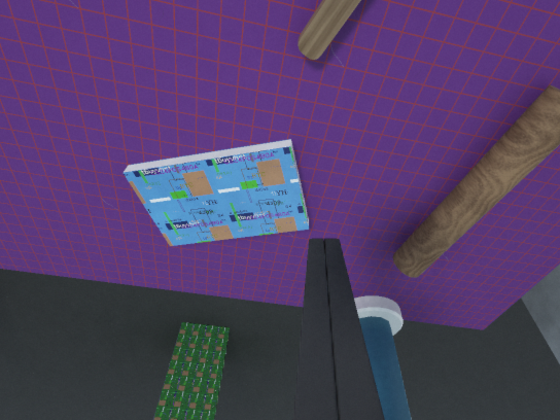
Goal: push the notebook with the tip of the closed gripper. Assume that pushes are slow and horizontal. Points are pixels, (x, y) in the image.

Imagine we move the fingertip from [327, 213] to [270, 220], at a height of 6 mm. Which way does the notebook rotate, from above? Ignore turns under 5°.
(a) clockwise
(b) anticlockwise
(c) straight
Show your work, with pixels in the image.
In the image, it goes mostly left.
The center of mass is at [223, 198].
The push's line passes below the center of mass.
Pushing left, below the center of mass, turns it clockwise.
Answer: a
